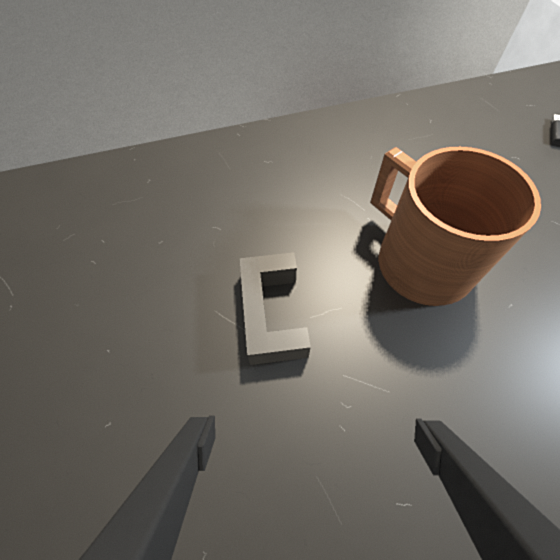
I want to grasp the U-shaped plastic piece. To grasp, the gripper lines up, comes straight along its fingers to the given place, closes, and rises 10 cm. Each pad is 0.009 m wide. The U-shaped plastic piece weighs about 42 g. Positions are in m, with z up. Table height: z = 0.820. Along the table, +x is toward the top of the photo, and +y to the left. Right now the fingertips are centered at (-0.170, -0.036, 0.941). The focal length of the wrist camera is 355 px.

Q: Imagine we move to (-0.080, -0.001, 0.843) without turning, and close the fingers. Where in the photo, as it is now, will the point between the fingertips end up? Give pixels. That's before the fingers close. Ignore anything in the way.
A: (250, 312)

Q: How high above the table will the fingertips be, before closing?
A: 0.023 m

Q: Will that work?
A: Yes.

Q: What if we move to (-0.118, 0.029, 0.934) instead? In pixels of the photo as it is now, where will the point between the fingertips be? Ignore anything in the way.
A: (163, 304)

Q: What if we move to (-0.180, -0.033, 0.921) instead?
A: (303, 462)

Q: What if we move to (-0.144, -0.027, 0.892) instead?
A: (287, 385)

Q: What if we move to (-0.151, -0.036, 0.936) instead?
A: (311, 376)
